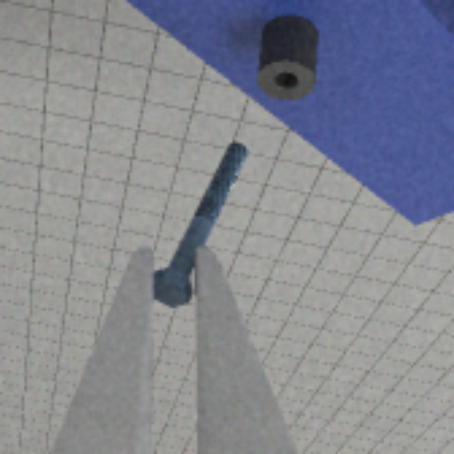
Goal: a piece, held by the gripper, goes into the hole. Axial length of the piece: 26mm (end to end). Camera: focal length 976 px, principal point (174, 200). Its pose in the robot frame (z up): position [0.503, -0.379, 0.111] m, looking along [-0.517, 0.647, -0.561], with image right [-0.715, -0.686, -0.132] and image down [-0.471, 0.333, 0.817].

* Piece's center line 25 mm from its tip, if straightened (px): (218, 312)
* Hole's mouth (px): (286, 81)

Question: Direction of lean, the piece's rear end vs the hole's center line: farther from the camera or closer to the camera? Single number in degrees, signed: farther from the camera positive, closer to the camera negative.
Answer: -8.1

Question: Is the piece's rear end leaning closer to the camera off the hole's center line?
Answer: Yes

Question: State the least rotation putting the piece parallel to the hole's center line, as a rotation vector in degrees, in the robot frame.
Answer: [4, -15, 0]
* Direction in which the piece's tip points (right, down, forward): [0.36, -0.68, 0.63]

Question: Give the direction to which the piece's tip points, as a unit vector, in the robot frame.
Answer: [-0.26, -0.06, -0.96]

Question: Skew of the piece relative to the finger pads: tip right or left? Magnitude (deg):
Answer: Right, 21.1 degrees

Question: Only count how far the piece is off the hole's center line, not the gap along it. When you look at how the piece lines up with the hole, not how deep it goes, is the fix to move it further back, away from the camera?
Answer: Yes

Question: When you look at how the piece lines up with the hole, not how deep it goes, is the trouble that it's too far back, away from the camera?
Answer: No

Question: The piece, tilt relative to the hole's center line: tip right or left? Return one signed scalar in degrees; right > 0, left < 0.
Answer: 13.6

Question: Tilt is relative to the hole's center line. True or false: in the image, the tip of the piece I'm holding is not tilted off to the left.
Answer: True

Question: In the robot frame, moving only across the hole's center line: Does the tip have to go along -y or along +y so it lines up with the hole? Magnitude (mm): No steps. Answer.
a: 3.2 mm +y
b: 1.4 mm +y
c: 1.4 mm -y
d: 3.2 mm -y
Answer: d

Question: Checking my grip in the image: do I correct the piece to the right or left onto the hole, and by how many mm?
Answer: Right, 5.6 mm

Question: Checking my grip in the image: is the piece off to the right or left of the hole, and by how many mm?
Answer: Left, 5.6 mm

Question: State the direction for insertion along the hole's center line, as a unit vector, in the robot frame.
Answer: [0.00, 0.00, -1.00]
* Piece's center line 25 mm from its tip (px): (171, 286)
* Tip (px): (238, 149)
